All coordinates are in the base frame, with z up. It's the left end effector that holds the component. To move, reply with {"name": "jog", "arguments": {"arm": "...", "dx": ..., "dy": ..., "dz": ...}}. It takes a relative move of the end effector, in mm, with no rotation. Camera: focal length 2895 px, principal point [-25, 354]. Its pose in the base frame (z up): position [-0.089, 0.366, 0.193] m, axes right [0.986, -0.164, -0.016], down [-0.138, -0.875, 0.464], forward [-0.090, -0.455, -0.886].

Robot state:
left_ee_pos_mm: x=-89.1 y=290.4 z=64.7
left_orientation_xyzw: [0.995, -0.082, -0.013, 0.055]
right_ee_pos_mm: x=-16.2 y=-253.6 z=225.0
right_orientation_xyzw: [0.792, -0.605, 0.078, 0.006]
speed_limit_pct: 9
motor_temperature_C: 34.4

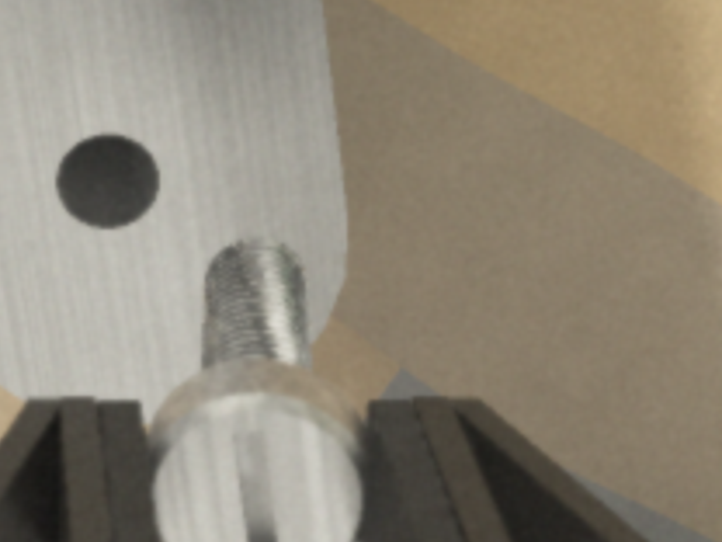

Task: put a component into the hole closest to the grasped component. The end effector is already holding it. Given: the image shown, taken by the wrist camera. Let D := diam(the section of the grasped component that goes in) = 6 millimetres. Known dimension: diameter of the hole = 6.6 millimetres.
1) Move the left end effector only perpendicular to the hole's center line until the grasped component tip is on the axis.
{"name": "jog", "arguments": {"arm": "left", "dx": -8.2, "dy": -1.4, "dz": 0.0}}
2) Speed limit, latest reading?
9%
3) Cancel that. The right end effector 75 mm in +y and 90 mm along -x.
{"name": "jog", "arguments": {"arm": "right", "dx": -90.0, "dy": 75.0, "dz": 0.0}}
